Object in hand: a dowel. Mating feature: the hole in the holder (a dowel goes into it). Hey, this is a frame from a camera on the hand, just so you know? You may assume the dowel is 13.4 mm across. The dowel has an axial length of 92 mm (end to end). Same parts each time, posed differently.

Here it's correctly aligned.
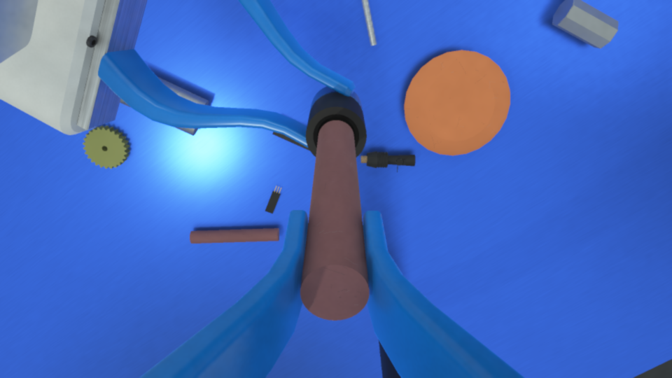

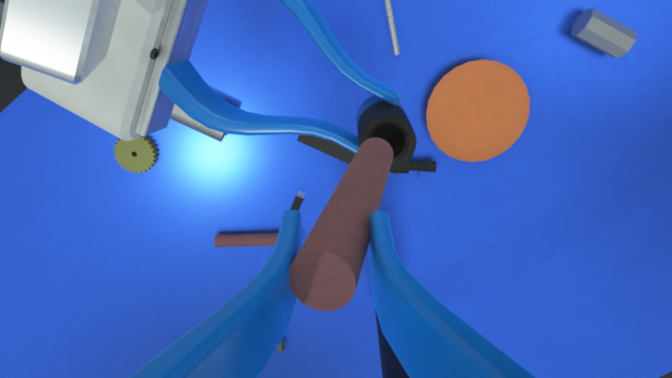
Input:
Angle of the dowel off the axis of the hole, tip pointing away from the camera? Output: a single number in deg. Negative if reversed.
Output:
7

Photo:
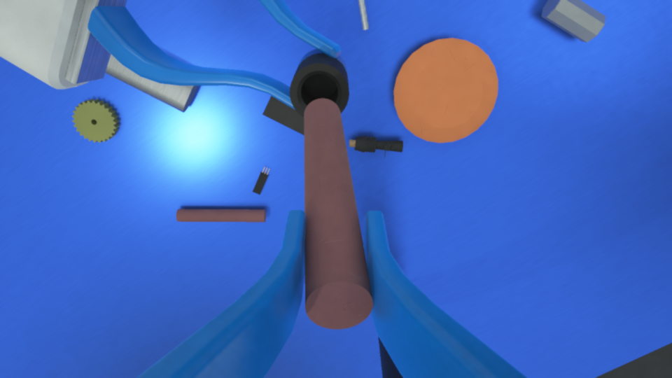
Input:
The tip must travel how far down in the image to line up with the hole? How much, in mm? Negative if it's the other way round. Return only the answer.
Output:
-5.0
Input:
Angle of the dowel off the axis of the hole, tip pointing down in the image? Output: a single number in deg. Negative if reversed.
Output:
-7

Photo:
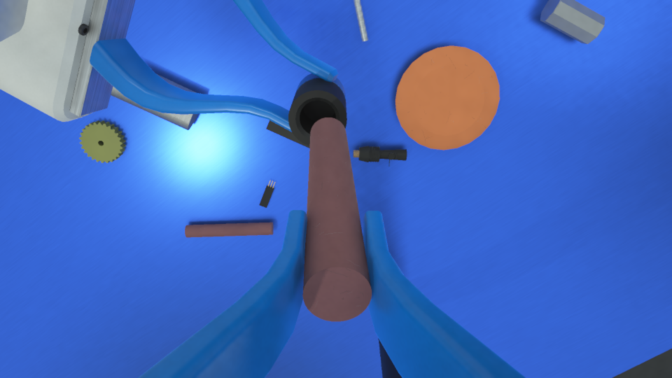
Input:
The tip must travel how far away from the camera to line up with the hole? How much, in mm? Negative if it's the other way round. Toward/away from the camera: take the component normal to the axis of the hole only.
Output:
-2.3
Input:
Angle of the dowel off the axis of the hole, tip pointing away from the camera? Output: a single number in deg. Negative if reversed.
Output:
-1

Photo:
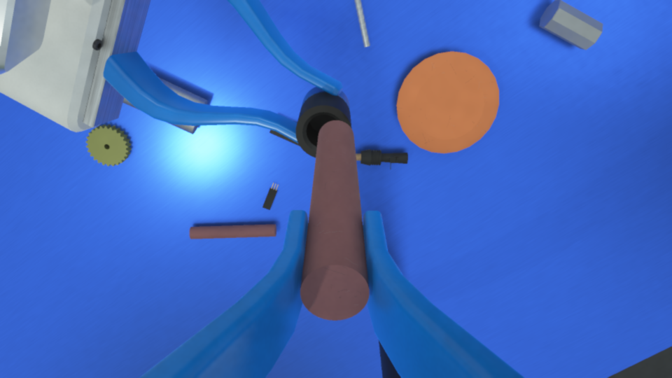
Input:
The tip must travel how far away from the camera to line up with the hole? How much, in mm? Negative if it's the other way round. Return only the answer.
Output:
3.6
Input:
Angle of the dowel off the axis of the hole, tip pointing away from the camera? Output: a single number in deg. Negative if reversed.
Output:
0

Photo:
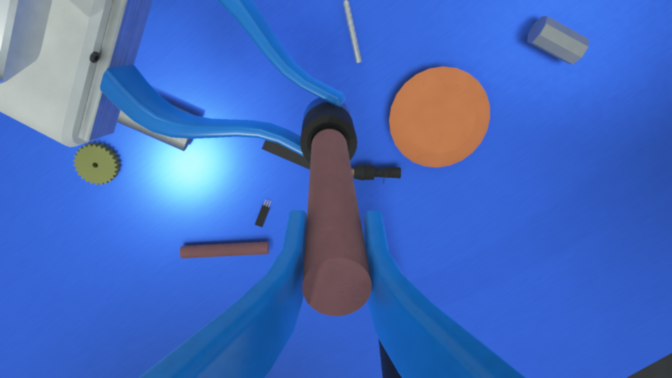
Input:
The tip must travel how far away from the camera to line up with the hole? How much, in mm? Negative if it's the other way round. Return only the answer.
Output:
2.4
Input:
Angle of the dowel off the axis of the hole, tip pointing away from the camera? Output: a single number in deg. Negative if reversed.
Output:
1

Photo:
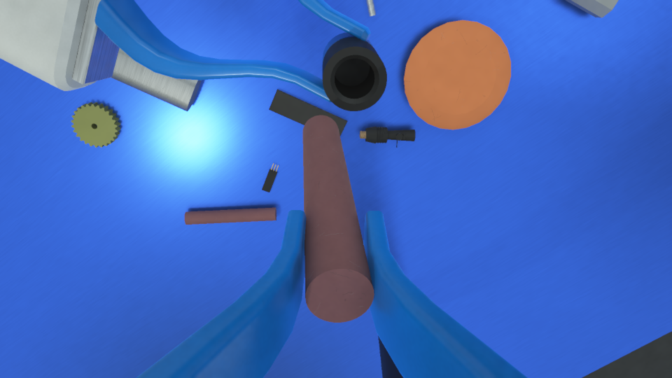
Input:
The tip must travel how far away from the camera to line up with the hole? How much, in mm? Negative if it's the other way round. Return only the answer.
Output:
-17.9
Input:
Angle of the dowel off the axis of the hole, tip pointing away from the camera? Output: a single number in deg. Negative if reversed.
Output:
-1

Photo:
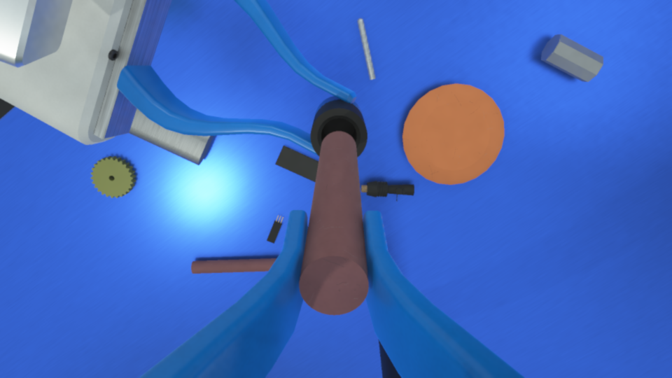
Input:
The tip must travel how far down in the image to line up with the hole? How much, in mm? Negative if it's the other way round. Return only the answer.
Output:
-1.7
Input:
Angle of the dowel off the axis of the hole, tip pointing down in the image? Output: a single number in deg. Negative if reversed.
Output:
-3
